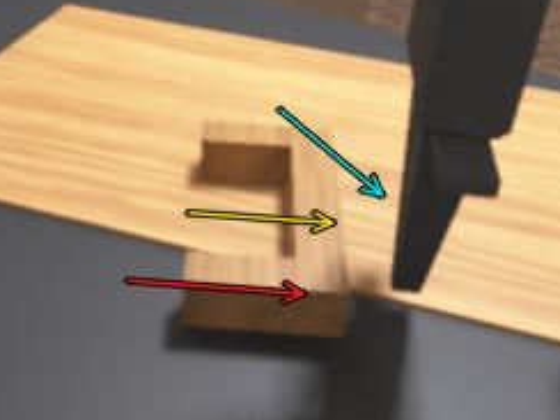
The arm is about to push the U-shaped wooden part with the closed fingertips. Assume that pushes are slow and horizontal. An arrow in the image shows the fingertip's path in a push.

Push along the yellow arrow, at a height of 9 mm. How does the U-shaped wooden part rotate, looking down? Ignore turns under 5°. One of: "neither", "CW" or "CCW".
neither
